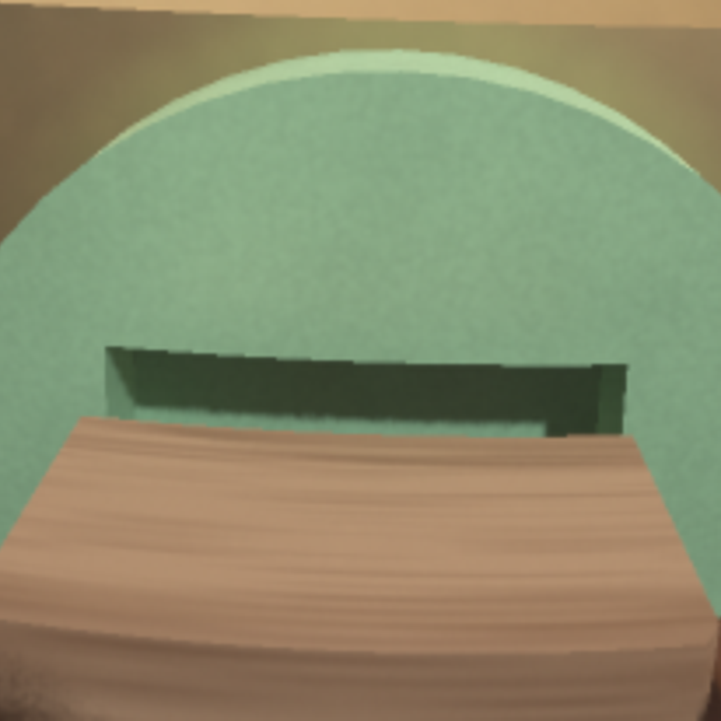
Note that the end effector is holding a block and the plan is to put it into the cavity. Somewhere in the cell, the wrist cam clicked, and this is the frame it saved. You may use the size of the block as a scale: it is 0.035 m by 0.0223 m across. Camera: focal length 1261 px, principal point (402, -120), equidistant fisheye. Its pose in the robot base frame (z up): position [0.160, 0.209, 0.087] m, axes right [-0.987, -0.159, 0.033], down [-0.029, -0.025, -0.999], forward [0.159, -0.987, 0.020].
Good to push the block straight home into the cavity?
Yes. It's lined up and straight, so guide it straight in.
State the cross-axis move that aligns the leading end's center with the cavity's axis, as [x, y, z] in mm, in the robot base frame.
[-0.3, 0.0, -0.2]
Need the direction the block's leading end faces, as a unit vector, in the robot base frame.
[0.17, -0.99, 0.00]
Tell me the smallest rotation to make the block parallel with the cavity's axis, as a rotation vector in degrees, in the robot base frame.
[0, 0, 0]
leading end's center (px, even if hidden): (352, 577)
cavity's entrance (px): (361, 513)
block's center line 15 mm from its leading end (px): (345, 706)
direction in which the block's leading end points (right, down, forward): [-0.01, 0.02, 1.00]
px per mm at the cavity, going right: 13.7
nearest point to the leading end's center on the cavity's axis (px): (357, 579)
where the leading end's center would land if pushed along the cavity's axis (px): (357, 511)
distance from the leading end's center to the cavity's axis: 0.3 mm
